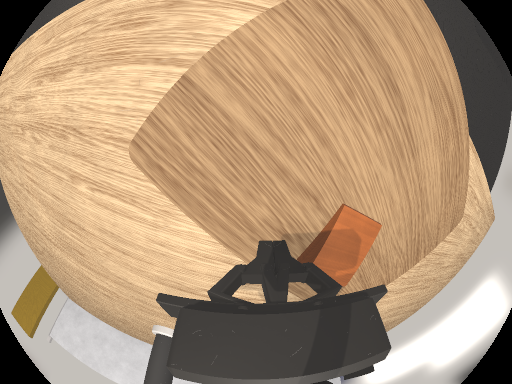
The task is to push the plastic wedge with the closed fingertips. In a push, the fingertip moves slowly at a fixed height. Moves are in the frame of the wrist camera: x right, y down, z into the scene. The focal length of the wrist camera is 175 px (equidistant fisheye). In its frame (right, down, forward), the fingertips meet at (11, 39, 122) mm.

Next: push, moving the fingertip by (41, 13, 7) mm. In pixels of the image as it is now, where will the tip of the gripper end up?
(320, 256)

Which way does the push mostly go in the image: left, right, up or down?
right

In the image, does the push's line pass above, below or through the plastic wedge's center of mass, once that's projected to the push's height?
Through it

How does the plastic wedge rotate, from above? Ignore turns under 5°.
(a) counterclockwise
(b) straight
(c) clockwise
b

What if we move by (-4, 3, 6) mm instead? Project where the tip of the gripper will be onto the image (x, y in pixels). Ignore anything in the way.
(265, 247)
